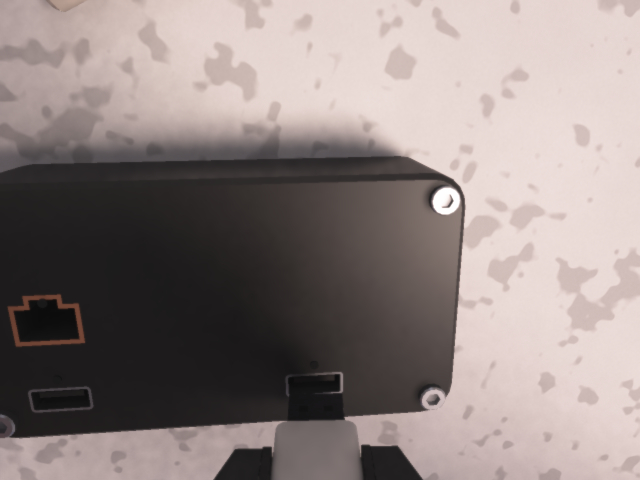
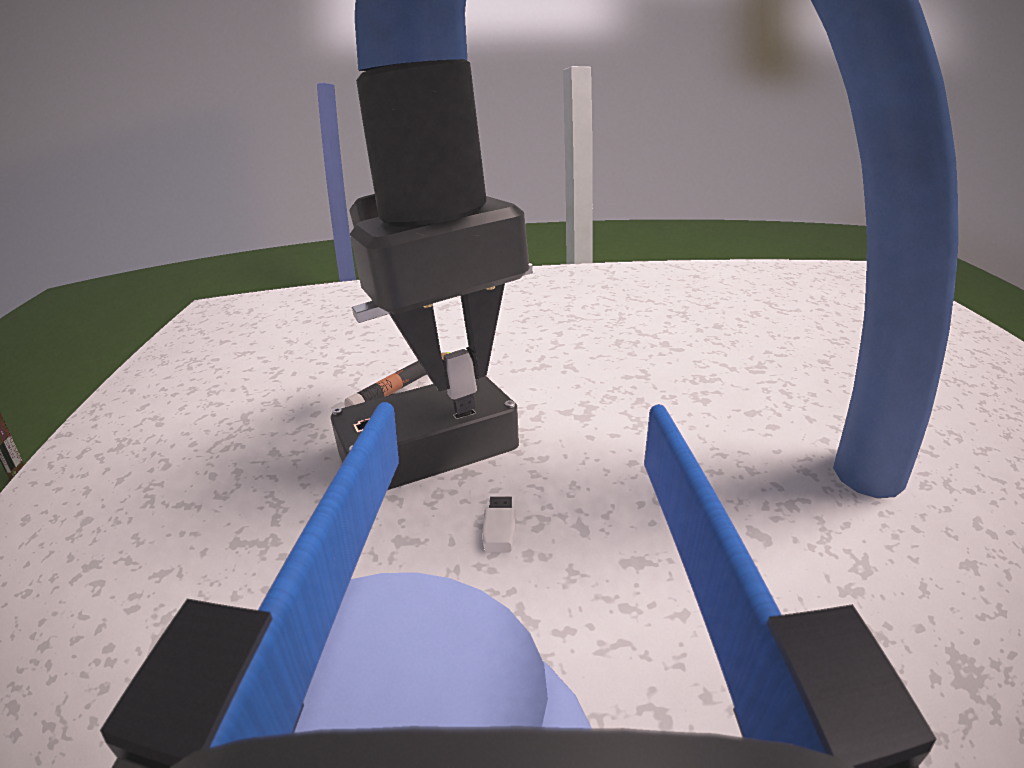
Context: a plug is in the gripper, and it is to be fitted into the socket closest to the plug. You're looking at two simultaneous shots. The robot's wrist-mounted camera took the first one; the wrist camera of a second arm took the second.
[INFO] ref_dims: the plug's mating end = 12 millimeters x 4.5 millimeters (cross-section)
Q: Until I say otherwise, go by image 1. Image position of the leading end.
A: [315, 401]

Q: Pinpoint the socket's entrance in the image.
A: [314, 384]

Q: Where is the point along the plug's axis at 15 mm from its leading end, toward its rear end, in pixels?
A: [316, 447]

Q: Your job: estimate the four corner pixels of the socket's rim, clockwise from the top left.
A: [288, 376], [340, 373], [340, 391], [288, 394]

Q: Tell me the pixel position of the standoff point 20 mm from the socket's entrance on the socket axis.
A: [322, 442]

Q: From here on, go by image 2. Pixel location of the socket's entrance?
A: [464, 414]

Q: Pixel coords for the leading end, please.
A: [465, 410]

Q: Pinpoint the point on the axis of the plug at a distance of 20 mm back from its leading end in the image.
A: [460, 381]

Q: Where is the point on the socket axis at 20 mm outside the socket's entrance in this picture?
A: [461, 384]

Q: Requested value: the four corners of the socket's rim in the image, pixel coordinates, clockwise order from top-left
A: [453, 415], [472, 409], [475, 413], [456, 418]

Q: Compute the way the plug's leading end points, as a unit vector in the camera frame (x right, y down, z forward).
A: [0.10, 0.86, 0.50]

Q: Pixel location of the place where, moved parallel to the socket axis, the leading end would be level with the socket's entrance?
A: [465, 415]

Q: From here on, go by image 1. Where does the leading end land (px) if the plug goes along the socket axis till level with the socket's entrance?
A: [314, 391]

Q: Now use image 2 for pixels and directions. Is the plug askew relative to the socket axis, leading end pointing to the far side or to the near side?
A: far side

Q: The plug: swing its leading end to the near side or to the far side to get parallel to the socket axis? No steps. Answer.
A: near side

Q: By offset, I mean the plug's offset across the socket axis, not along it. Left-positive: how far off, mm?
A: -1 mm

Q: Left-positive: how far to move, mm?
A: 1 mm

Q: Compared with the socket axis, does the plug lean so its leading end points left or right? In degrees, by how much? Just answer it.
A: 4° right

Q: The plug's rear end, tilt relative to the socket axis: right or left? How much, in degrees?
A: 4° left

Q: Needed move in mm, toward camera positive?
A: -2 mm

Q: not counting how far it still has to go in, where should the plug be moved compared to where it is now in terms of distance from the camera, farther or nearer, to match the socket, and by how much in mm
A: farther, 2 mm

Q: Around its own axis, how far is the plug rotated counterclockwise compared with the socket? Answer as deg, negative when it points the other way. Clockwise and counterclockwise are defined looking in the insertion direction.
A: 0

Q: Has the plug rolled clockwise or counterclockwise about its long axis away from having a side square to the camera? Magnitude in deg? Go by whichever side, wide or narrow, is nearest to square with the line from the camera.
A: 18° counterclockwise

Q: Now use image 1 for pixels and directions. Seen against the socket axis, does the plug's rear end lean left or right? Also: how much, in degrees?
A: 4° left

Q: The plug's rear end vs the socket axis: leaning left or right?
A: left
